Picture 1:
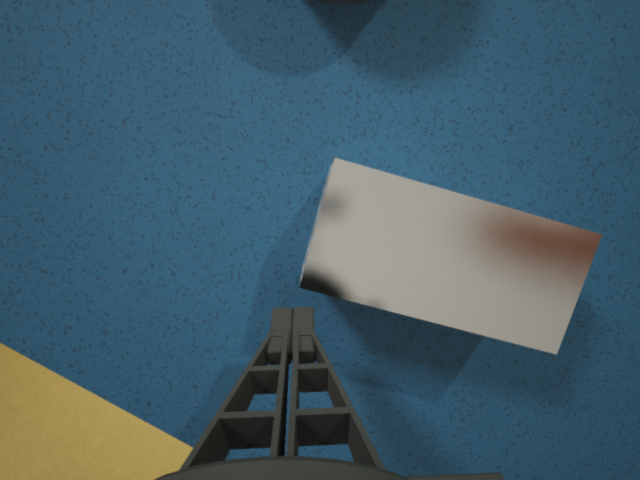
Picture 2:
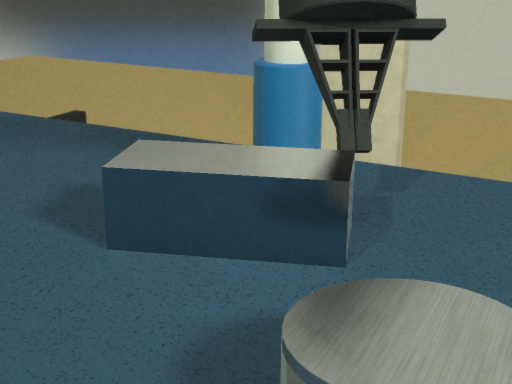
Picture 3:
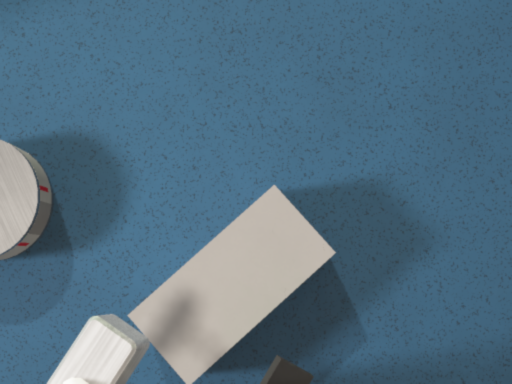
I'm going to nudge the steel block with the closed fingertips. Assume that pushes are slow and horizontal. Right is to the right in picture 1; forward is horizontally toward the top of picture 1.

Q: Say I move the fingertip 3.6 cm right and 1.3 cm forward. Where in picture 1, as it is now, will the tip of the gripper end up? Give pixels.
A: (369, 285)

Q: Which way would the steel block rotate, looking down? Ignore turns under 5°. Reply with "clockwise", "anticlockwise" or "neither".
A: clockwise

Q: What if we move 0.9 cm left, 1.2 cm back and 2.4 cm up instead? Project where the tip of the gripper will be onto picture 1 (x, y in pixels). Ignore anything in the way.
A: (268, 363)
